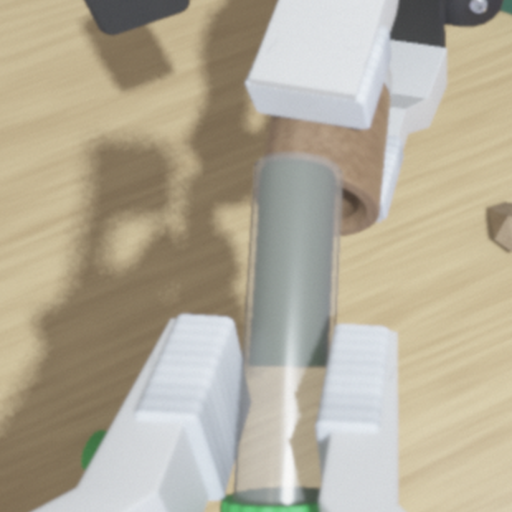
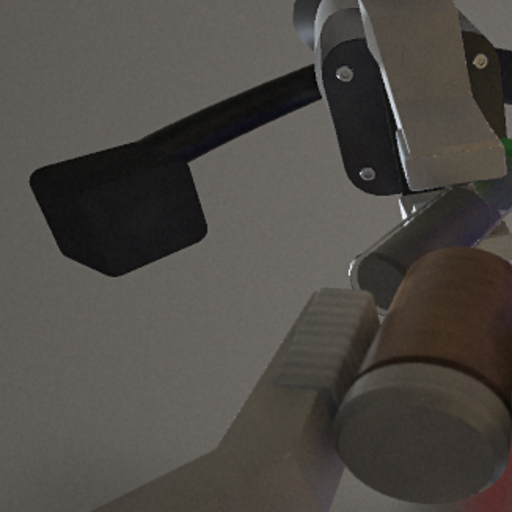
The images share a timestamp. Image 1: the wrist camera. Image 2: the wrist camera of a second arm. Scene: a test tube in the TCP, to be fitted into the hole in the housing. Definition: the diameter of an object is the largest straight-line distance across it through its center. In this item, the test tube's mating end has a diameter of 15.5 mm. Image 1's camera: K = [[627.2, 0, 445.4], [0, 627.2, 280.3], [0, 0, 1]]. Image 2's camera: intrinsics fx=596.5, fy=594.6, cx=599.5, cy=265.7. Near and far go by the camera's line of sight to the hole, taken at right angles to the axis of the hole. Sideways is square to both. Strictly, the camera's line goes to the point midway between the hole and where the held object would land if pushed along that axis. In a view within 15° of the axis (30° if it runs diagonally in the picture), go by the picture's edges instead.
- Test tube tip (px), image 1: (299, 165)
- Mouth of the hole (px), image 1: (317, 207)
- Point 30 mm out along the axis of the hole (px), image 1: (297, 346)
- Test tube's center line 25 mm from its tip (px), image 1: (292, 305)
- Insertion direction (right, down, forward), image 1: [0.04, -0.91, 0.42]
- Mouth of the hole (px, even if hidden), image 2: (468, 300)
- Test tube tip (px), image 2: (381, 288)
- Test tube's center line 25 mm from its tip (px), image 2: (444, 231)
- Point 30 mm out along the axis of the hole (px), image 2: (493, 223)
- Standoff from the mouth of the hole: 2 mm
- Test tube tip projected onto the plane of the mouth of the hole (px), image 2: (377, 295)
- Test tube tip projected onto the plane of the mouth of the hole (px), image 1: (300, 156)

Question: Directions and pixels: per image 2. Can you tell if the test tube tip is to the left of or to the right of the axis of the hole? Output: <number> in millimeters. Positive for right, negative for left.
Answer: -16

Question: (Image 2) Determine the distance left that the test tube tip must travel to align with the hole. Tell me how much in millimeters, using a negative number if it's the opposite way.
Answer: -16

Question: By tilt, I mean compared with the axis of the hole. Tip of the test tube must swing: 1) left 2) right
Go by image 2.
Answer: 2
